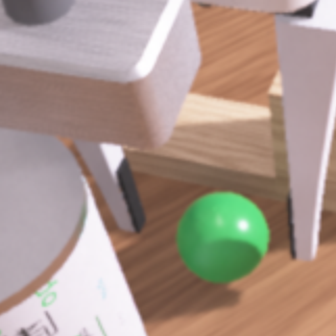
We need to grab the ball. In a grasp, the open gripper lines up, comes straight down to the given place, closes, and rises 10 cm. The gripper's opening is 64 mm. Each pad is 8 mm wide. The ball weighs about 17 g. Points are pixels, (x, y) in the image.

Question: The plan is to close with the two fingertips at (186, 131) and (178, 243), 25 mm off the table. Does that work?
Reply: No.
